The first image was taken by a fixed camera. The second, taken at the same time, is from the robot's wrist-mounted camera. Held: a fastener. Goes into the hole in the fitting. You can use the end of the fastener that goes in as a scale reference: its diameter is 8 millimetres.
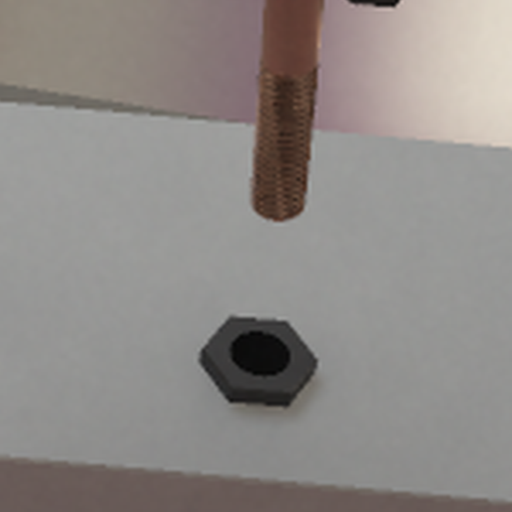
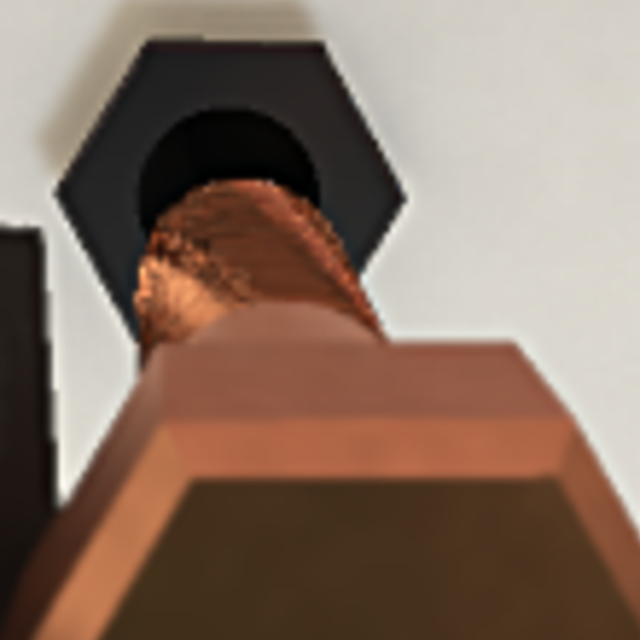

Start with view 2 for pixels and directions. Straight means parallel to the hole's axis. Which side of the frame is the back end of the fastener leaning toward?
Right
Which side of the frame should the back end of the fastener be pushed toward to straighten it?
Left
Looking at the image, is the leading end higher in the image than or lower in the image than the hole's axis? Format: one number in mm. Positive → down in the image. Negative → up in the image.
-1.2
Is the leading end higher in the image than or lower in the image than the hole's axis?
Higher
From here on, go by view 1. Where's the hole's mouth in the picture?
(260, 353)
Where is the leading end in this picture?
(277, 203)
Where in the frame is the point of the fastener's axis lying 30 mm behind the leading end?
(291, 37)
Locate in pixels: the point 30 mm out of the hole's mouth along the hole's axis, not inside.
(291, 211)
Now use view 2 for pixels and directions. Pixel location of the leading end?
(241, 280)
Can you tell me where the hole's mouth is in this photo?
(228, 198)
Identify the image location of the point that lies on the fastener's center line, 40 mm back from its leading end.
(317, 580)
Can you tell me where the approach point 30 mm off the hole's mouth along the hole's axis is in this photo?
(184, 299)
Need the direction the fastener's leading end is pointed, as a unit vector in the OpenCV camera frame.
[-0.08, -0.01, 1.00]
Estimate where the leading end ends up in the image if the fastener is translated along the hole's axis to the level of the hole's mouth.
(274, 176)
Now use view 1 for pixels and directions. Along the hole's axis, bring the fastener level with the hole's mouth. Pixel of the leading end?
(244, 358)
